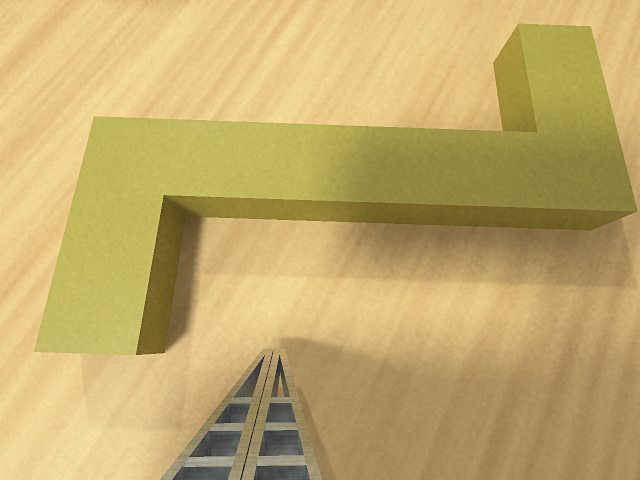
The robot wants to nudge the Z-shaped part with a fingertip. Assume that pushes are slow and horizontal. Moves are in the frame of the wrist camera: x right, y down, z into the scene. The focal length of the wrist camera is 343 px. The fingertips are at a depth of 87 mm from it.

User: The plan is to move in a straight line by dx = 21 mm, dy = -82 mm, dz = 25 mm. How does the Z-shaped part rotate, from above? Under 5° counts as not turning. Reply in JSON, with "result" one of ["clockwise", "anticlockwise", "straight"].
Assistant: {"result": "clockwise"}

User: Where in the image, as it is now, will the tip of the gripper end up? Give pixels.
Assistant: [347, 79]

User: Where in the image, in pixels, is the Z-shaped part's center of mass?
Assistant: [354, 176]
